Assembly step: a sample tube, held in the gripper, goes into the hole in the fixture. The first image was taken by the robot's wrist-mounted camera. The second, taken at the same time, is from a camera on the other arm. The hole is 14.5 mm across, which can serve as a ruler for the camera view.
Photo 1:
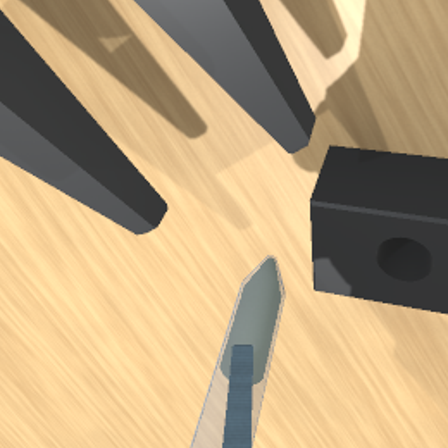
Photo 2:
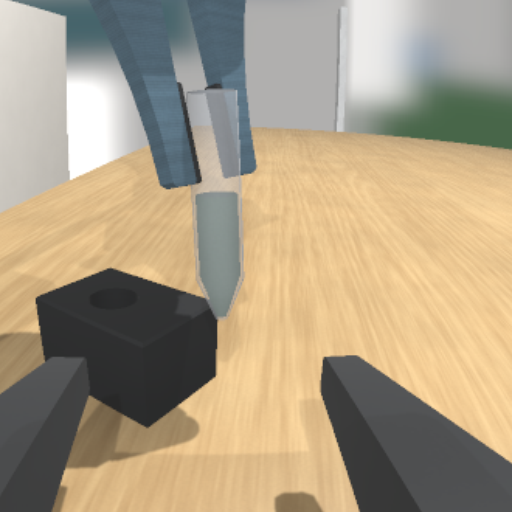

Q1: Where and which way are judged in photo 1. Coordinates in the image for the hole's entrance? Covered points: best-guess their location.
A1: (404, 259)
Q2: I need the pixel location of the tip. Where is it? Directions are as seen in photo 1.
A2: (271, 258)
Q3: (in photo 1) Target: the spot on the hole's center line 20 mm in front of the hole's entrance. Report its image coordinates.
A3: (397, 328)
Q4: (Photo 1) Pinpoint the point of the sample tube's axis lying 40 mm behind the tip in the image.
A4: (229, 416)
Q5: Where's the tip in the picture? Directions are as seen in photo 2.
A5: (221, 318)
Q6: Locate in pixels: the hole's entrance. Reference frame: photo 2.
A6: (113, 298)
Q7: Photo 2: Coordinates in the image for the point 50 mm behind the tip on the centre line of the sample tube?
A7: (212, 110)
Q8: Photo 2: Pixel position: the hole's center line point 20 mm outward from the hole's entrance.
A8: (109, 231)
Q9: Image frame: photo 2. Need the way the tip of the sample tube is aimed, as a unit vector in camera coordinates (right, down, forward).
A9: [0.05, 0.97, 0.25]
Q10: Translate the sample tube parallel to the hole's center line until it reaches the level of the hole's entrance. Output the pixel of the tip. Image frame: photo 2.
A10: (221, 329)
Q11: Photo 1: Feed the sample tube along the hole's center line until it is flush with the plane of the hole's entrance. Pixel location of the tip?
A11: (274, 250)
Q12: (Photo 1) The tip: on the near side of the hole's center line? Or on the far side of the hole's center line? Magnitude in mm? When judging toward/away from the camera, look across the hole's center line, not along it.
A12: Far side, 11 mm
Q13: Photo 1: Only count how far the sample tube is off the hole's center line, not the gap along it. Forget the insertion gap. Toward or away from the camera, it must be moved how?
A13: Toward the camera
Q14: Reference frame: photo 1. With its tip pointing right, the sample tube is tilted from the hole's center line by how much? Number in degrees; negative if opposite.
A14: -5.5
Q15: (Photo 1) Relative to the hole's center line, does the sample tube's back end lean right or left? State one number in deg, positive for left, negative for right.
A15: -5.5
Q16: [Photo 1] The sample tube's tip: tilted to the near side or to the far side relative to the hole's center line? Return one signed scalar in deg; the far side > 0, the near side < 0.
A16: -0.3
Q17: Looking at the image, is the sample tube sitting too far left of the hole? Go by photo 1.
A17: Yes
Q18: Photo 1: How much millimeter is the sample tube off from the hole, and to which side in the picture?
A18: 33 mm to the left
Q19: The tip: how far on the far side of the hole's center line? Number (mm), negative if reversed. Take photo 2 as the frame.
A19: -20
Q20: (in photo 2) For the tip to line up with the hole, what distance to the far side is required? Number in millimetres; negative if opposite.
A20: +20
